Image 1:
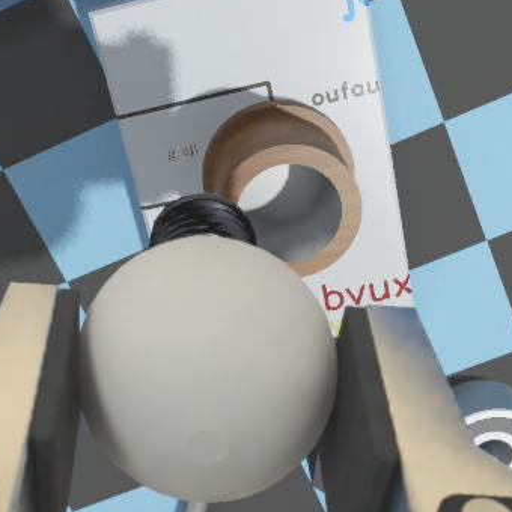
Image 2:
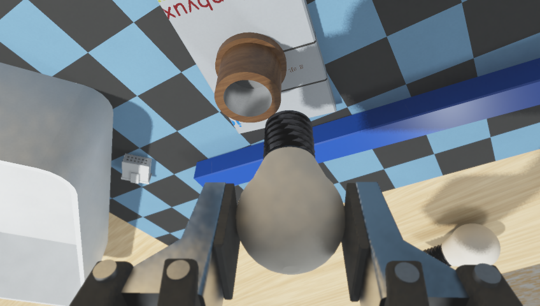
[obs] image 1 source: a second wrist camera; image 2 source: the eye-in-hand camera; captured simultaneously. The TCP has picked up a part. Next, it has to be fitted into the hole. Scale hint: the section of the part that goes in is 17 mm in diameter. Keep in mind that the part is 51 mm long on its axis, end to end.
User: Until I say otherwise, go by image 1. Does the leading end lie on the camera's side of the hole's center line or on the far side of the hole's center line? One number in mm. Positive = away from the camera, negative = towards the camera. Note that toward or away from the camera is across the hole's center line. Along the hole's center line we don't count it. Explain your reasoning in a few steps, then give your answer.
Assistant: Image 1: leading end at [202, 240], hole at [289, 214]
Image 2: leading end at [288, 126], hole at [247, 99]
Let g be the gap along the axis, d the offset away from image 1's camera, and s the offset to the right in image 1
s ≈ -14.7 mm
In image 1 it looks 0.2 mm out along the axis: 0.39 g + 0.91 d + 0.11 s = 0.2
In image 2 it looks 7.8 mm out along the axis: 0.67 g - 0.68 d + 0.31 s = 7.8
Solving: g = 14.3 mm, d = -4.1 mm
Answer: -4.1

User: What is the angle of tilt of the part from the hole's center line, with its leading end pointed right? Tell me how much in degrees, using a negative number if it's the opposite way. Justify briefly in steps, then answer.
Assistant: Leading end at [202, 240]
50 mm back along its center line: [206, 438]
If it were straight, that would be at [212, 435]
The difference has a component of 6.5 px left
At about 9.6 px/mm, that's 6.5 / 9.6 = 0.7 mm
Its back end leans asin(0.7 / 50) = 1° that way, so its leading end points right
Answer: 1

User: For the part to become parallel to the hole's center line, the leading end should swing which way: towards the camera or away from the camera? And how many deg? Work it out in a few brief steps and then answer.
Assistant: If it were straight, the part would be seen about 24° from end-on
It's seen about 24° from end-on
Its back end leans 24 - 24 = 0°
Answer: 0°

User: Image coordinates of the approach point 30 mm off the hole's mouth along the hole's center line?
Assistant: [313, 294]

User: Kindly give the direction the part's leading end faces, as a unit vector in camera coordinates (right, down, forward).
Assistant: [0.04, -0.39, 0.92]

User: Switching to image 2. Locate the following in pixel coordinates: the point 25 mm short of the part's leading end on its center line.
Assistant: [289, 185]

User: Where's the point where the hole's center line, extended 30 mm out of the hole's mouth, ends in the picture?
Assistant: [241, 161]

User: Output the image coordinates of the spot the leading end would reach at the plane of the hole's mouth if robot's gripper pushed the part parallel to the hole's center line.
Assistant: [288, 99]

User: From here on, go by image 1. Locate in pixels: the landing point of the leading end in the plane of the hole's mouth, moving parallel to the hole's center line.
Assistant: [200, 207]

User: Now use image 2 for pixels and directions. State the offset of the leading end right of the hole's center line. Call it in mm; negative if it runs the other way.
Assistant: 15.2

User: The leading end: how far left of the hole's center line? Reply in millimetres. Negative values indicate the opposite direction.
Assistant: -15.2

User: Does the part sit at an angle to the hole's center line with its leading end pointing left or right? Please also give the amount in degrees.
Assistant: 1° left
